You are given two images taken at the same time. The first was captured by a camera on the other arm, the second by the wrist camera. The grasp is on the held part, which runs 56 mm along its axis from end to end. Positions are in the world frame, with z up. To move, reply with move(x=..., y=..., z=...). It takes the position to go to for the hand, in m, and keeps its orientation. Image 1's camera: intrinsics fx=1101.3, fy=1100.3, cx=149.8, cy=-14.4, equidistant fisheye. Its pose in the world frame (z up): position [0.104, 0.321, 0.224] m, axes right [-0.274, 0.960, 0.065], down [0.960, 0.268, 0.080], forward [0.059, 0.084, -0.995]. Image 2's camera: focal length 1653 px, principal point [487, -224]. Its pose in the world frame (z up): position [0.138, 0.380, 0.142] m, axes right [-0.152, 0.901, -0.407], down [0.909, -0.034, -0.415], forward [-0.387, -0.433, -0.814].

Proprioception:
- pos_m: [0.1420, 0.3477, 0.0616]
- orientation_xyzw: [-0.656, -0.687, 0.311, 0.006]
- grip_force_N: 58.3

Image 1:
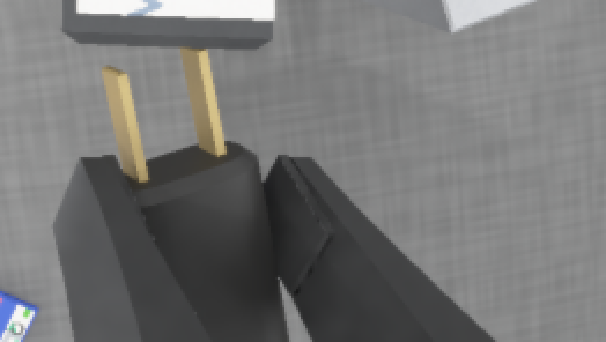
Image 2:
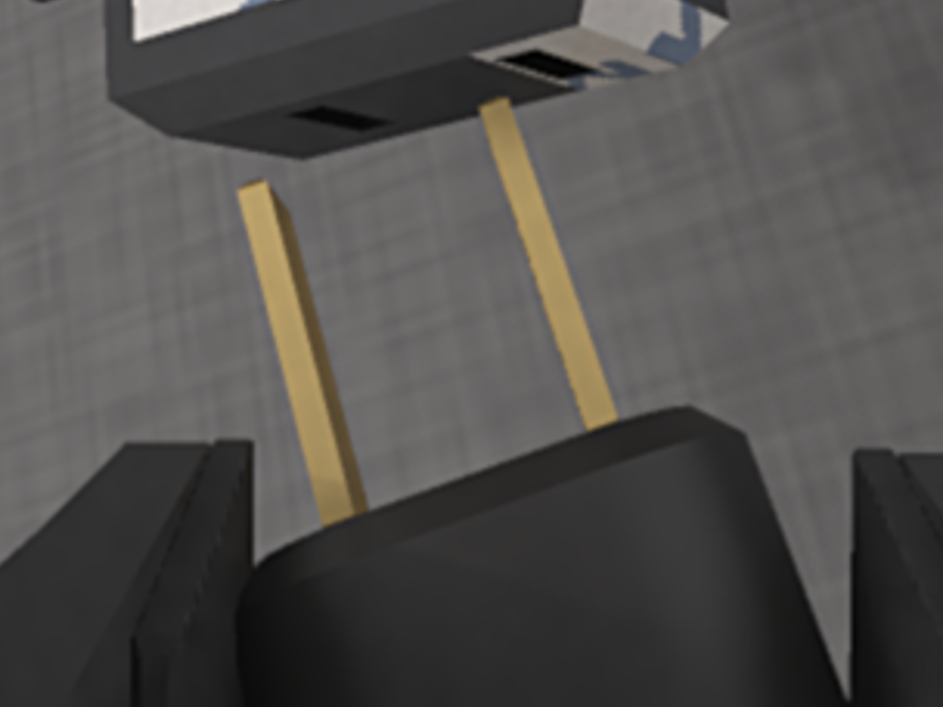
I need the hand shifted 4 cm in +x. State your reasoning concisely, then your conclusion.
Now at [0.1420, 0.3477, 0.0616]
Move by [0.0400, 0.0000, 0.0000]
x: 0.1420 + 0.0400 = 0.1820
y: 0.3477 + 0.0000 = 0.3477
z: 0.0616 + 0.0000 = 0.0616
Answer: move(x=0.1820, y=0.3477, z=0.0616)
